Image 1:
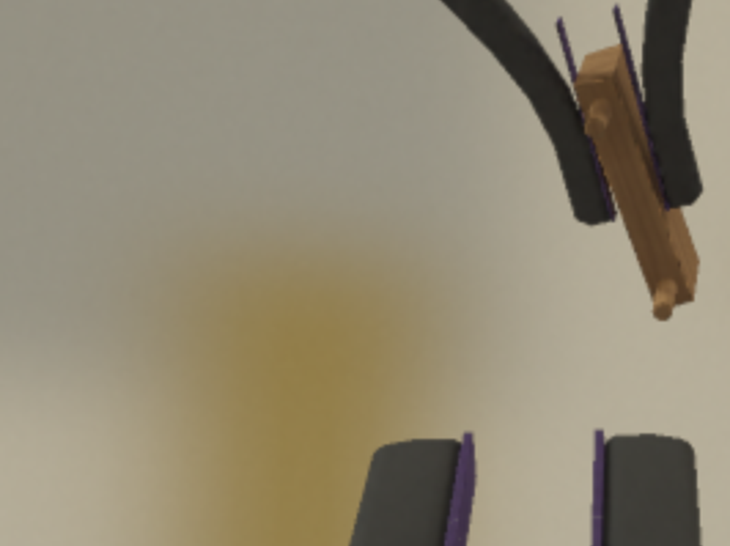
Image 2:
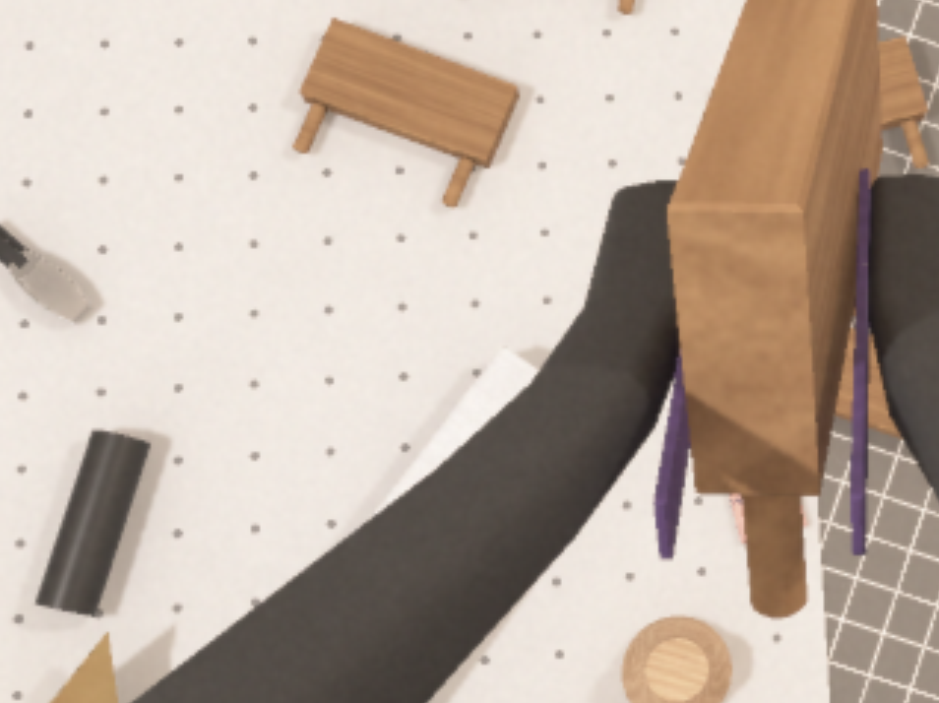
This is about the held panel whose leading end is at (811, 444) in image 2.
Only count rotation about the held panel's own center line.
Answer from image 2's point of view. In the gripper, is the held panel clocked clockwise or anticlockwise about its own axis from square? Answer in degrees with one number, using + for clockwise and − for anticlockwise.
4.6
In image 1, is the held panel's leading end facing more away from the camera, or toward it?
toward
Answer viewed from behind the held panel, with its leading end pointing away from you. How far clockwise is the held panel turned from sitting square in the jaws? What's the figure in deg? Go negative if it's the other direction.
4.6
